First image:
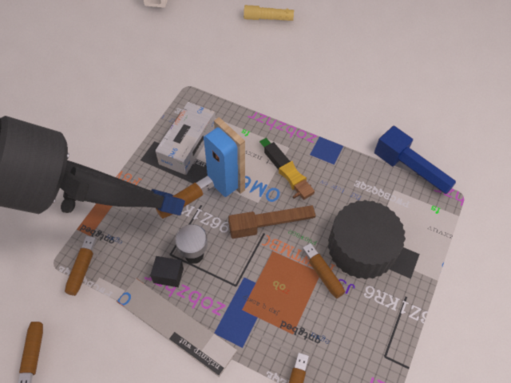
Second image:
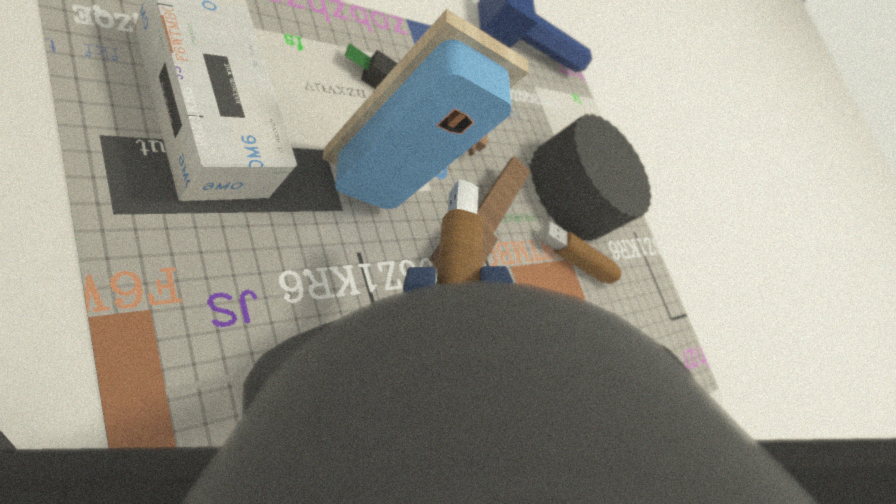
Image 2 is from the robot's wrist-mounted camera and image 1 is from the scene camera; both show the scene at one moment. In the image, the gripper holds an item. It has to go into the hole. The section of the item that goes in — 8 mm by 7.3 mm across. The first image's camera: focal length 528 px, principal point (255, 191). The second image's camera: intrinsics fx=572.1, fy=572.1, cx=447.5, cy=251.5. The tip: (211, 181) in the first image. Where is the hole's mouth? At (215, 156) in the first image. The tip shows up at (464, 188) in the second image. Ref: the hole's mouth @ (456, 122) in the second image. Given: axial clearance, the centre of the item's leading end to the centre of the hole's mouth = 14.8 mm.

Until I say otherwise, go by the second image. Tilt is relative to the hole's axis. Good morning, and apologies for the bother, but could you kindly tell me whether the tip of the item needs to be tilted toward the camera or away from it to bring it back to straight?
Toward
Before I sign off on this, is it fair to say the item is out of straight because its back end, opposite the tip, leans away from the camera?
No
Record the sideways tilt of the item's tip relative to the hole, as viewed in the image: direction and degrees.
Right, 4°
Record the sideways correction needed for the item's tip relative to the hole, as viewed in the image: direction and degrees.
Left, 4°
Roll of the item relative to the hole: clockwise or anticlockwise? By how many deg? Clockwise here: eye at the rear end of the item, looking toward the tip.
15° anticlockwise
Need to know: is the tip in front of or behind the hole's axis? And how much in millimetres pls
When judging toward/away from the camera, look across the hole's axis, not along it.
14.6 mm behind
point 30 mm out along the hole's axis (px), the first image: (187, 176)
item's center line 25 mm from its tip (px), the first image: (185, 196)
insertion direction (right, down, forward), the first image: [0.74, -0.57, 0.36]
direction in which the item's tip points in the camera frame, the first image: [0.80, -0.51, 0.32]
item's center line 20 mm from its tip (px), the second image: (461, 241)
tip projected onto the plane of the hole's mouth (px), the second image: (463, 152)
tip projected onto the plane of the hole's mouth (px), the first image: (224, 171)
